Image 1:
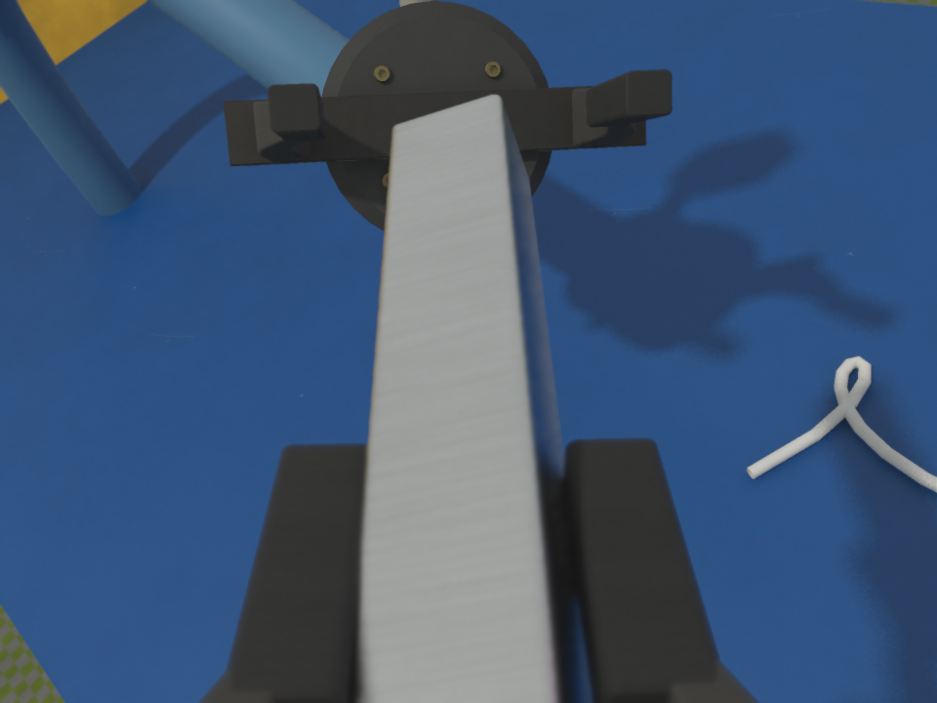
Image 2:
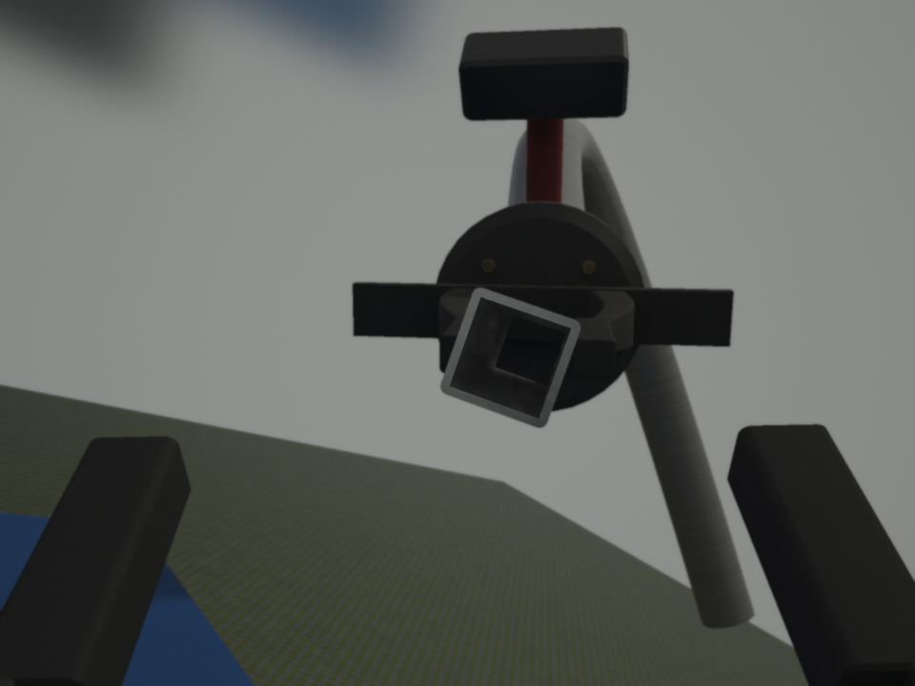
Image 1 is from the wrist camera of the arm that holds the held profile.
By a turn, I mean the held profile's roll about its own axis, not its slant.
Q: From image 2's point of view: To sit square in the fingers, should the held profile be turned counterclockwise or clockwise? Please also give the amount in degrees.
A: 18° counterclockwise
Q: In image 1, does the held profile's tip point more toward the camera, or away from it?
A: away
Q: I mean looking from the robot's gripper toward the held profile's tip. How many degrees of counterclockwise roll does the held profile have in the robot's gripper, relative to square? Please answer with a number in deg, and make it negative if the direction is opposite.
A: +18
